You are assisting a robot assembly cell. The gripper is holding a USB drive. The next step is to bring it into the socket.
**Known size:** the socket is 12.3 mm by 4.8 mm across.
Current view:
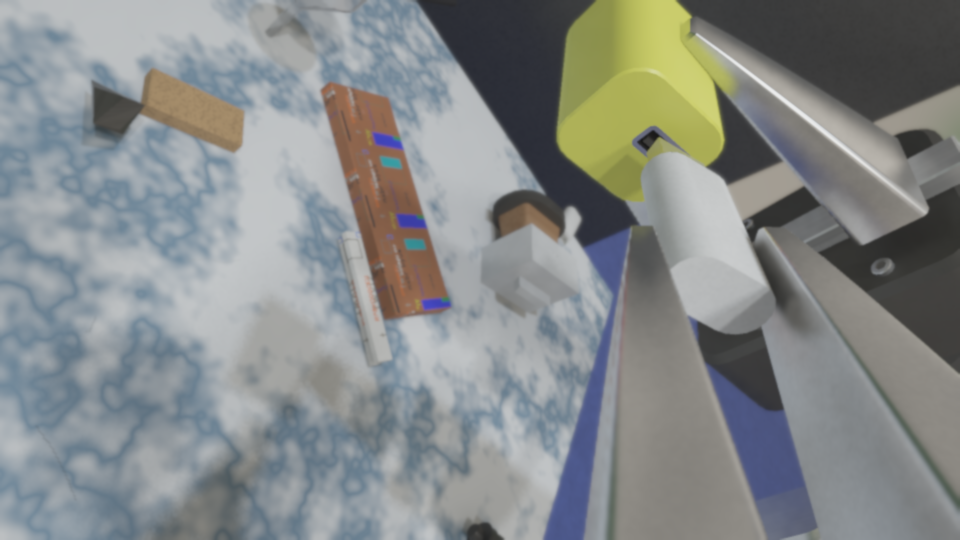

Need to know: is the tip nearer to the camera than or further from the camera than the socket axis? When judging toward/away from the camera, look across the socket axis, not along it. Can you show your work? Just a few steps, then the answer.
Tip at [675, 158], socket at [662, 151]
Gap along the axis ≈ 5.8 mm
Pushed straight in, it lands at [673, 142]
Its miss has a component of 7.8 px nearer to the camera
Scale that way ≈ 3.63 px/mm
Offset = 7.8 / 3.63 = 2.1 mm
Answer: Nearer

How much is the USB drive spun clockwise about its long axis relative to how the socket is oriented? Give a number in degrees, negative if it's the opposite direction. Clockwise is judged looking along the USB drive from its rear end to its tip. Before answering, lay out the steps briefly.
Across its tip, its midline runs from [668, 167] to [682, 150]
Matched to the socket, that would run from [666, 165] to [683, 151]
So it's rolled about 12° anticlockwise
Answer: -12

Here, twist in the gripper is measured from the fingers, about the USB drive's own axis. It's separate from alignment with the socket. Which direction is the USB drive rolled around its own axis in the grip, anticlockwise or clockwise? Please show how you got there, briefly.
Across its tip, its midline runs from [668, 167] to [682, 150]
Square in the fingers, that would run from [673, 168] to [676, 149]
So it's rolled about 30° clockwise
Answer: Clockwise

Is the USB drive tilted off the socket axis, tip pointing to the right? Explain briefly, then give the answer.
Tip at [675, 158]
30 mm back along its center line: [698, 232]
If it were straight, that would be at [685, 261]
The difference has a component of 15.1 px to the right
At about 5.91 px/mm, that's 15.1 / 5.91 = 2.6 mm
Its rear end leans asin(2.6 / 30) = 5° that way, so its tip points to the left
Answer: No

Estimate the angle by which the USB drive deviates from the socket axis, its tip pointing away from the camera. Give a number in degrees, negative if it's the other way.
12

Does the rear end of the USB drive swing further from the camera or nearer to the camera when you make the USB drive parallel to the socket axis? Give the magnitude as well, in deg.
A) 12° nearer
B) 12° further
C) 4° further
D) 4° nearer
B

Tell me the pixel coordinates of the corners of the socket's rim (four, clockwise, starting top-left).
[635, 141], [653, 129], [689, 161], [672, 173]

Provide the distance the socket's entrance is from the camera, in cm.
14.9 cm

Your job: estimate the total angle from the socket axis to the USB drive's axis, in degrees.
13
